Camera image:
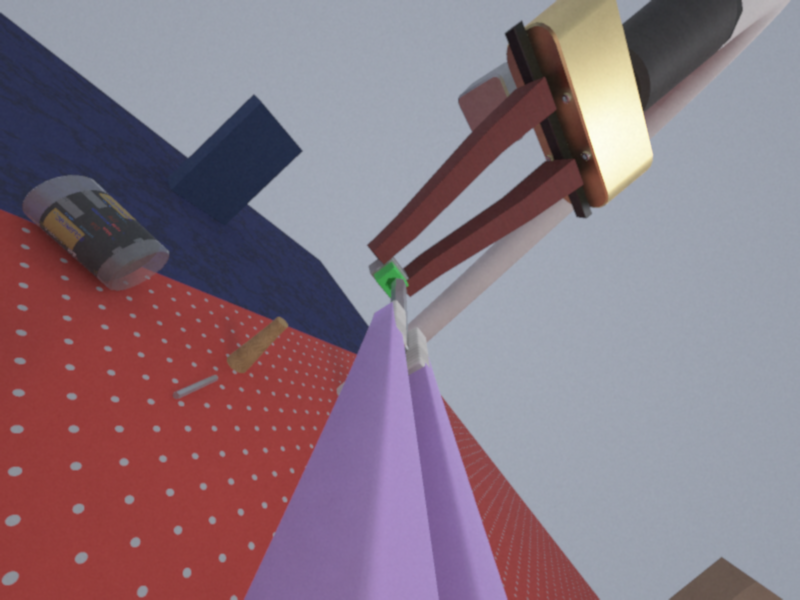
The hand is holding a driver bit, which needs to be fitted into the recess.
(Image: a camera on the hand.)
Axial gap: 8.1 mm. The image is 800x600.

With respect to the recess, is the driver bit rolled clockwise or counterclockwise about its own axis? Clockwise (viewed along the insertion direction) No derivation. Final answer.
Clockwise
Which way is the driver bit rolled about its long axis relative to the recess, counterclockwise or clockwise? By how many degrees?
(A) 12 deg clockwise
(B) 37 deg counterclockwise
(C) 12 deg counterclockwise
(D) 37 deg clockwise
A
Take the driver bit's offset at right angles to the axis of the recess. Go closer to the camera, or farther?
Farther.
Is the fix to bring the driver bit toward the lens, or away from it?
Away from the lens, 2.1 mm.
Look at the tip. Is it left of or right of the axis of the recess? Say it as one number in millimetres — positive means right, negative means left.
3.1
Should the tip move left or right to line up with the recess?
Left
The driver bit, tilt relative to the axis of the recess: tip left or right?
Right
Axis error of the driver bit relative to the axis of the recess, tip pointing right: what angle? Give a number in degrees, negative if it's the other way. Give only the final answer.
9
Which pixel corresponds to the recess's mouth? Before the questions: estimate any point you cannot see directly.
(392, 283)
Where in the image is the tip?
(398, 284)
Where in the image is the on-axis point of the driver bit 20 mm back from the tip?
(398, 300)
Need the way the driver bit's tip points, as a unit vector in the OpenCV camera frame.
[0.00, -0.43, 0.91]
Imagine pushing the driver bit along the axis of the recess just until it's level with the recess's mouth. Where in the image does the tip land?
(396, 278)
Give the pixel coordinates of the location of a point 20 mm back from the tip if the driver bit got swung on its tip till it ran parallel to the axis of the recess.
(405, 301)
